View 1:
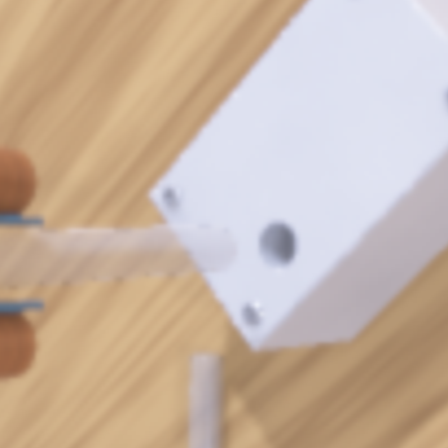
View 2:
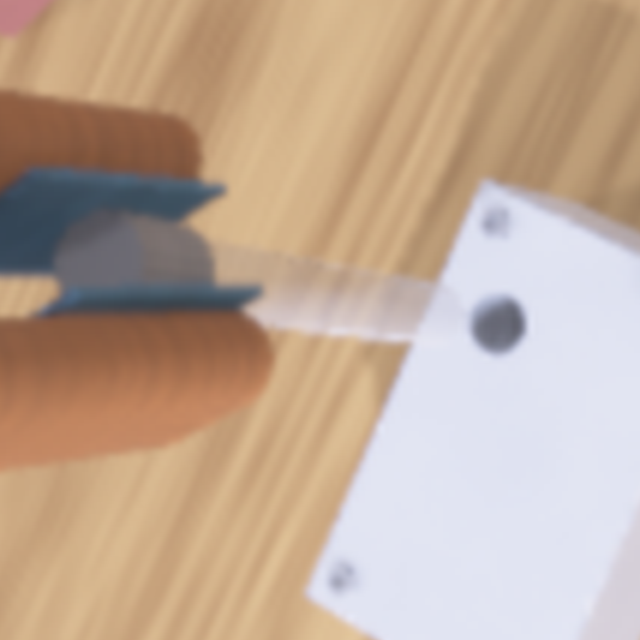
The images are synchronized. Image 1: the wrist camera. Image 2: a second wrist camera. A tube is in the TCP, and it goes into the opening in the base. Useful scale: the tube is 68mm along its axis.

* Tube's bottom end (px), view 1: x=221, y=248
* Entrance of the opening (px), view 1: x=277, y=245
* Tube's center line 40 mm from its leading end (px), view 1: x=58, y=257
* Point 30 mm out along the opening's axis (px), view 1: x=179, y=242
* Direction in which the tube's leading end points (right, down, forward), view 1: [0.55, -0.05, 0.83]
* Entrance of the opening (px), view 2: x=497, y=323
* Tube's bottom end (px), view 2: x=440, y=315
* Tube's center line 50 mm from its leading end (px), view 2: x=217, y=281
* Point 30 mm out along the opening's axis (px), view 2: x=400, y=318
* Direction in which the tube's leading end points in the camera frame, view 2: [0.35, 0.10, 0.93]
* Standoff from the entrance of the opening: 18.1 mm
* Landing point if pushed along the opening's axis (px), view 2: x=495, y=318
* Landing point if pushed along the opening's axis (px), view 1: x=277, y=249
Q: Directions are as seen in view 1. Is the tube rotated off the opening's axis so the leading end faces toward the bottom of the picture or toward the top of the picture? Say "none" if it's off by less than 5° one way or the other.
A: none
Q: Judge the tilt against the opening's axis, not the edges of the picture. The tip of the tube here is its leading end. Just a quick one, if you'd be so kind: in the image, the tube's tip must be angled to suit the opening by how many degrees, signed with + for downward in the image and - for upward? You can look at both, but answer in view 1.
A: +3°
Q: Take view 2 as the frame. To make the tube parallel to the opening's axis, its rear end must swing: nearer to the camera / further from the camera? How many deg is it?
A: Nearer, 1°
